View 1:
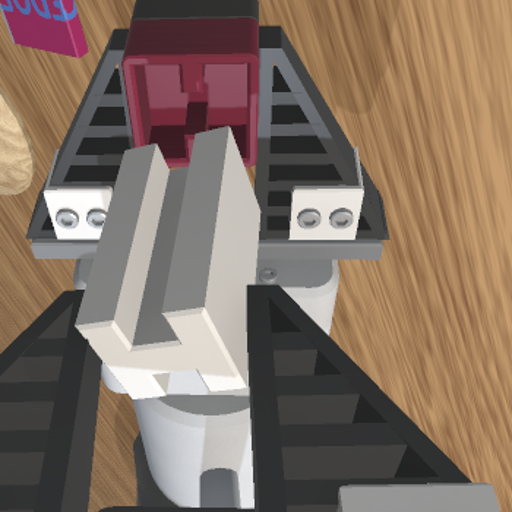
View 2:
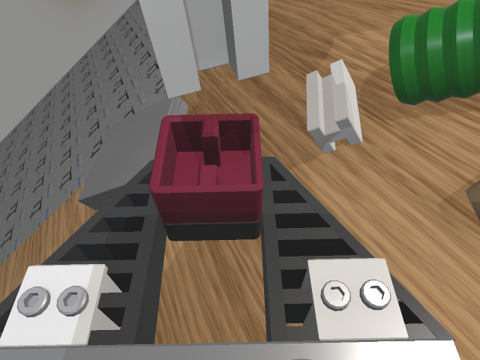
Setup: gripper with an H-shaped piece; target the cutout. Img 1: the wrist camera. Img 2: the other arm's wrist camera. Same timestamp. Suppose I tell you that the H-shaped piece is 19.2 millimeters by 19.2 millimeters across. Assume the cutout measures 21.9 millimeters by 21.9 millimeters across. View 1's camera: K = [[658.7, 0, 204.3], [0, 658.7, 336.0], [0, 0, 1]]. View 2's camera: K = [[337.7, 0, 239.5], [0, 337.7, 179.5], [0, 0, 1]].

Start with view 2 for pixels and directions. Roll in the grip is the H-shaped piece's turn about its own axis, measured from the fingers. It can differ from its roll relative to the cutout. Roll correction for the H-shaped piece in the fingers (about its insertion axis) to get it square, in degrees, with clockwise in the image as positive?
17°
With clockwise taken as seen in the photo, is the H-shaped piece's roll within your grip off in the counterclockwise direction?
Yes
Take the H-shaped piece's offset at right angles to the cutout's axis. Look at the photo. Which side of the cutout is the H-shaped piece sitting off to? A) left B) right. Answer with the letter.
B
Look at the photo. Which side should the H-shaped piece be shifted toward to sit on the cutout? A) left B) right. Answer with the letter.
A
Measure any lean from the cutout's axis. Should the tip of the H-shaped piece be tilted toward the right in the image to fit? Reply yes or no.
no
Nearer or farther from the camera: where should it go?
nearer
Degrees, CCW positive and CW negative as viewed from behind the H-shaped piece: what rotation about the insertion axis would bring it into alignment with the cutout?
-17°
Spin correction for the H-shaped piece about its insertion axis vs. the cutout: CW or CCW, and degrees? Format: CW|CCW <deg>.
CW 17
